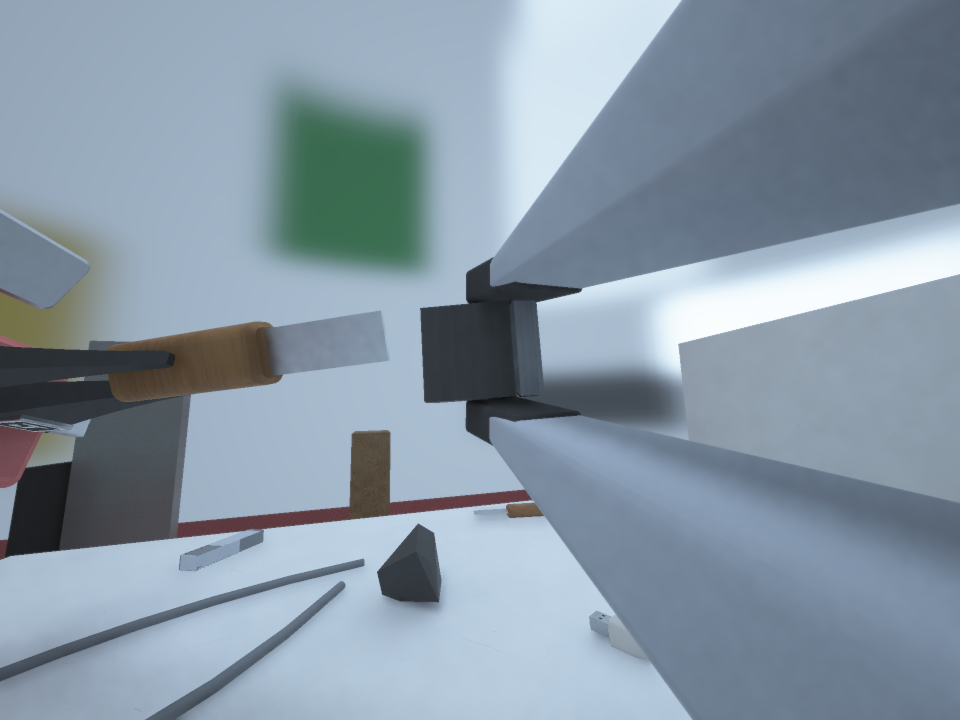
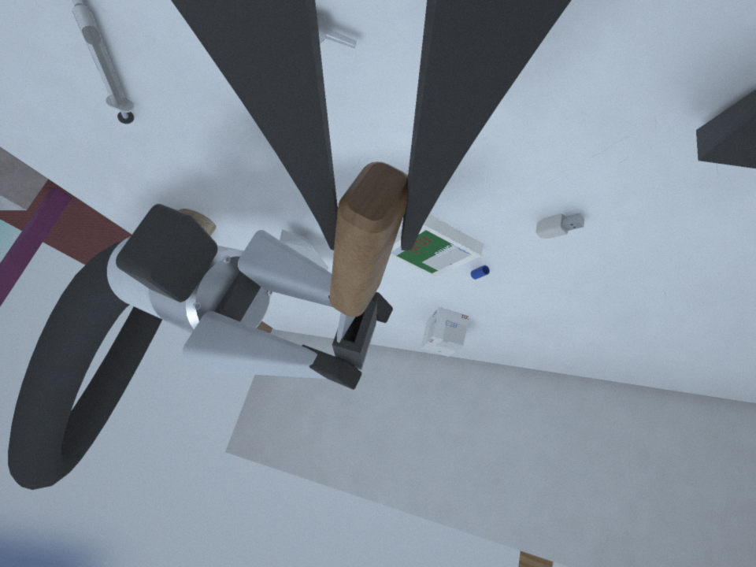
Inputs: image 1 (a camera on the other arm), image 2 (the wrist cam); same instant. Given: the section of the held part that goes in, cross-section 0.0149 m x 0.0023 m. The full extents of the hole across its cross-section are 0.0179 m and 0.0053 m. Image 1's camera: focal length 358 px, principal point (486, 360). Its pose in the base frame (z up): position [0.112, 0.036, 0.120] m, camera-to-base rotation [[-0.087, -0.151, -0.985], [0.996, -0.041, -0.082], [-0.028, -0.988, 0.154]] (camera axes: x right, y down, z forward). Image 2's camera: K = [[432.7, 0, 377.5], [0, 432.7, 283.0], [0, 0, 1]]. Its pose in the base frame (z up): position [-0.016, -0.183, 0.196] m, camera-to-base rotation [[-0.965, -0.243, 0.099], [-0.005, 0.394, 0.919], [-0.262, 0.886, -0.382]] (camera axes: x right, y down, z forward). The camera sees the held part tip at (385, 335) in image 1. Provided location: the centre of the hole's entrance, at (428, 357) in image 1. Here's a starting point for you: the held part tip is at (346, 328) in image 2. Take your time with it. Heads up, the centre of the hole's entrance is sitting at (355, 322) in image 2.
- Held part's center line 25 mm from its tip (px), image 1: (311, 346)
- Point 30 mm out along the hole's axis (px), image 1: (330, 365)
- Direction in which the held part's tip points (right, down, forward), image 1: [0.97, -0.12, -0.19]
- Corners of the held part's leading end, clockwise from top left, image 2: (354, 313), (356, 314), (339, 342), (337, 341)
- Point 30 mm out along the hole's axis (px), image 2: (352, 297)
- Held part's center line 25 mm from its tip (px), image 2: (351, 306)
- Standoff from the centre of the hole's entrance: 12.4 mm
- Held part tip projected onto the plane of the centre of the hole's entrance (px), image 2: (348, 336)
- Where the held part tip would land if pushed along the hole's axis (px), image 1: (426, 332)
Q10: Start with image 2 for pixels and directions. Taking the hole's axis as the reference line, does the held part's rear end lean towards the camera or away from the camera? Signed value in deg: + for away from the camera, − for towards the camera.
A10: -1
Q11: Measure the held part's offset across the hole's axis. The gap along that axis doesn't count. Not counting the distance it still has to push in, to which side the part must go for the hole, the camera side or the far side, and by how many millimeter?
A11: To the far side, 6.4 mm.
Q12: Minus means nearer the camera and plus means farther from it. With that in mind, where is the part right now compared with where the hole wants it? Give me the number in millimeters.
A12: -6.4 mm
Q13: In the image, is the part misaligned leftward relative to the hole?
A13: Yes
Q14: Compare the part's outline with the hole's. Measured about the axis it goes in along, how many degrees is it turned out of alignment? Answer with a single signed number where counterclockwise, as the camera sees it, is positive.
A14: -12 degrees
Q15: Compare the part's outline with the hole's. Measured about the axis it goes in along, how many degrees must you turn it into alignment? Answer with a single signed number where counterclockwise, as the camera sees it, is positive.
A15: +12 degrees
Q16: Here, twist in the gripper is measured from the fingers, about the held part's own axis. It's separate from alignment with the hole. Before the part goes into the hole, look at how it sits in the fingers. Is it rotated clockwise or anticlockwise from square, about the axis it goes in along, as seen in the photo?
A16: It's rotated clockwise from square.
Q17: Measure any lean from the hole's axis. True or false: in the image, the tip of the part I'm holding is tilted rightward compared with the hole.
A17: False
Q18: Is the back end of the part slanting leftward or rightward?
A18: It slants rightward.
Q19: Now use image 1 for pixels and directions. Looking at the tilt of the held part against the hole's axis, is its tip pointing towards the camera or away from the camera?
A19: Towards
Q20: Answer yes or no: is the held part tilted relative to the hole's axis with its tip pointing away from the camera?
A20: No
